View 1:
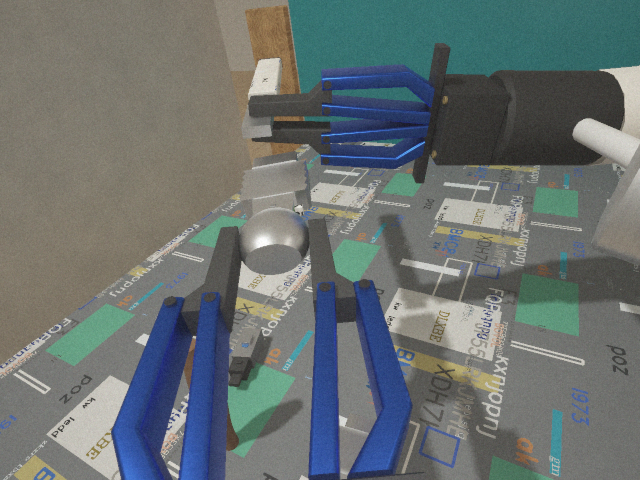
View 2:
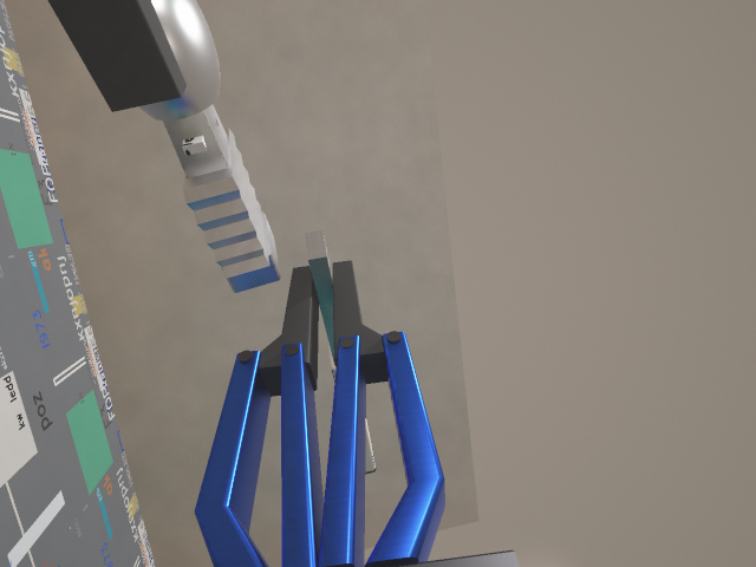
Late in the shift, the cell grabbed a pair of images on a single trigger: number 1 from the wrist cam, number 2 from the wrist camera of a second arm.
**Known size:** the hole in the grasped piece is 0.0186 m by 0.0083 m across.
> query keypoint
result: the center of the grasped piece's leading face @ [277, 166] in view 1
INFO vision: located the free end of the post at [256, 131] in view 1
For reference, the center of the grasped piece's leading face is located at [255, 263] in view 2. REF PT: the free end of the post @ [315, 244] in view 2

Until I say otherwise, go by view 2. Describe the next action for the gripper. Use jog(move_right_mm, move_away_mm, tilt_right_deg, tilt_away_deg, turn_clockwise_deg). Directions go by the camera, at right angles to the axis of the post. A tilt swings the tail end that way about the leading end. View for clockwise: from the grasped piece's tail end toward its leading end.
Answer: jog(22.7, 6.4, 3, 0, 5)

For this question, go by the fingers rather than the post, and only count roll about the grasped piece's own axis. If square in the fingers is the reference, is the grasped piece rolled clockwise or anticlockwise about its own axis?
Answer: anticlockwise

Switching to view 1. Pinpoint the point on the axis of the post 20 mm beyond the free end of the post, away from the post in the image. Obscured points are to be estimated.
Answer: [253, 145]

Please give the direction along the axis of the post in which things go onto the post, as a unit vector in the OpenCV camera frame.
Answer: [-0.05, -0.60, 0.80]

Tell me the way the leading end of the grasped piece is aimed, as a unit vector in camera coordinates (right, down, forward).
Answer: [-0.06, -0.64, 0.76]

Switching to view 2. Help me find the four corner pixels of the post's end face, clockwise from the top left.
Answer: [305, 233], [322, 229], [327, 256], [307, 260]

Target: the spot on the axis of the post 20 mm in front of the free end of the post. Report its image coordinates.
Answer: [305, 198]

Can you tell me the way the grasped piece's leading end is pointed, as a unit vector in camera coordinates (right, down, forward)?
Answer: [0.15, 0.72, 0.67]

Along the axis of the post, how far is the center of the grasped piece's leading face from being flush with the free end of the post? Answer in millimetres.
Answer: 3 mm

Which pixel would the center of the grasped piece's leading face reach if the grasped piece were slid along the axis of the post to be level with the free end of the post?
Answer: [257, 270]

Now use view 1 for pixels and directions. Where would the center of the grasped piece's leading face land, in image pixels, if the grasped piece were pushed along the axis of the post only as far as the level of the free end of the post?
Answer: [277, 163]
